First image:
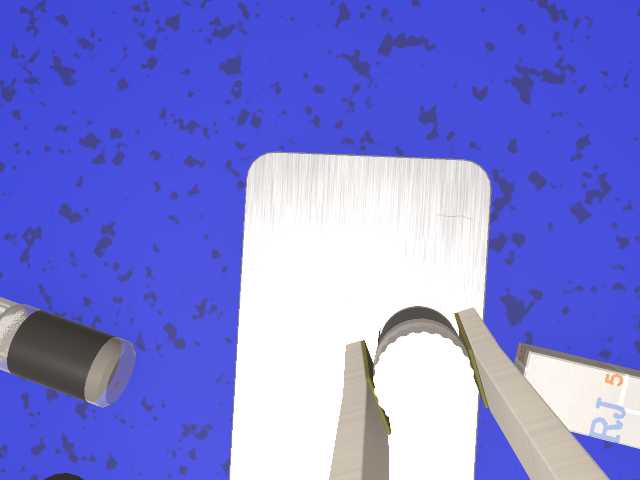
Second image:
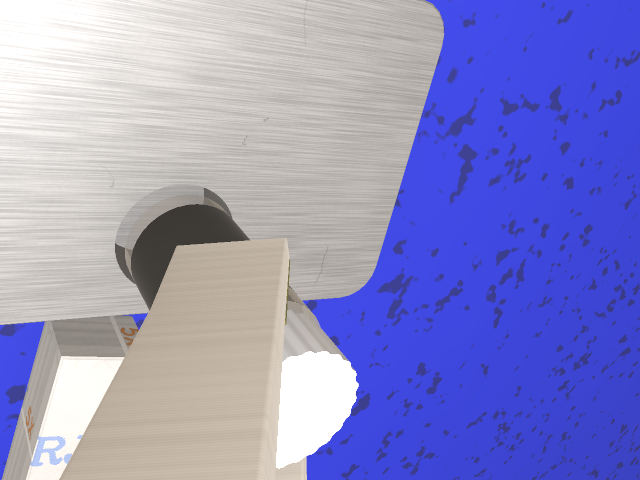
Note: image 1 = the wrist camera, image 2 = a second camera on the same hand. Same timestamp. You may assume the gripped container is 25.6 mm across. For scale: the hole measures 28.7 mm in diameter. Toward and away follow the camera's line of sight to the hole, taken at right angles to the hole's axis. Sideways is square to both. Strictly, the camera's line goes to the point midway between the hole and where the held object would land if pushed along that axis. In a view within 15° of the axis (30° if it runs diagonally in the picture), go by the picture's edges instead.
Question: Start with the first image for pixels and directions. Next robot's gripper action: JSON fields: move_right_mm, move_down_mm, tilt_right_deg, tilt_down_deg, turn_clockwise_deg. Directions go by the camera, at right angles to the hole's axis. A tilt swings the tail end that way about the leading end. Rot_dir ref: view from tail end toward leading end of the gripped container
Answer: {"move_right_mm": 0.9, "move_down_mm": -0.4, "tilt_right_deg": 0, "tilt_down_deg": 0, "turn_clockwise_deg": 0}
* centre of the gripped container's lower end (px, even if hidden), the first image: (418, 343)
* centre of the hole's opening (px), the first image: (420, 341)
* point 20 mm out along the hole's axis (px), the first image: (422, 351)
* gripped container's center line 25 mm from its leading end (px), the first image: (420, 356)
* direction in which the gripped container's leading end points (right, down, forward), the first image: [0.13, 0.01, 0.99]
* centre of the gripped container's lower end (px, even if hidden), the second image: (178, 241)
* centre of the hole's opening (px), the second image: (176, 240)
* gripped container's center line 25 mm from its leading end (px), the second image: (216, 298)
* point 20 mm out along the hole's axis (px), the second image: (206, 283)
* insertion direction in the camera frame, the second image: [-0.48, -0.46, 0.75]
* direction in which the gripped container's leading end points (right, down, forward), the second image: [-0.48, -0.46, 0.75]
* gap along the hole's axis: 2 mm
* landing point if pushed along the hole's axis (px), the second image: (175, 237)
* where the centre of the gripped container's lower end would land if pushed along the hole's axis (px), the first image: (418, 342)
